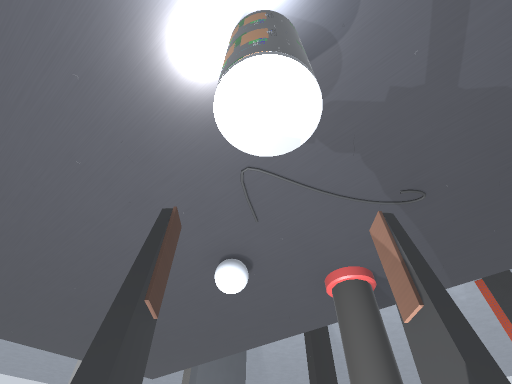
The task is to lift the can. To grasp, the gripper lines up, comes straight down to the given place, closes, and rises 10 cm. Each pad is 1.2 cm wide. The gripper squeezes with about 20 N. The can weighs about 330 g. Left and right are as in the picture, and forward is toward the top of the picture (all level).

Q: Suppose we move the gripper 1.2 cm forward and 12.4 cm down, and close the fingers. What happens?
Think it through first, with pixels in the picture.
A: Open fingertips: (213, 73) and (324, 76)
Their height above the table: 8.1 cm
Way in: clear.
The fingers overlap it by 4.1 cm from their tips.
Width at the pads: 6.5 cm
Once gripped, the pads press on it about 5° from head-on.
Weight: about 330 g
Center of mass: (265, 75), 0.7 cm horizontally from the middle of where it's gripped
The pads can hold that.
Answer: It's held firmly, and lifts cleanly.

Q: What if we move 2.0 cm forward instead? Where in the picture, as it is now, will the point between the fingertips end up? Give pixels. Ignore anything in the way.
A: (279, 179)

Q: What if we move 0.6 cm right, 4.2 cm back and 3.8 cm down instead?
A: (280, 219)

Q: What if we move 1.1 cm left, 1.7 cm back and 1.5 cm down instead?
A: (251, 219)

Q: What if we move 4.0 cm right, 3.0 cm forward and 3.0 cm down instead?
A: (376, 114)
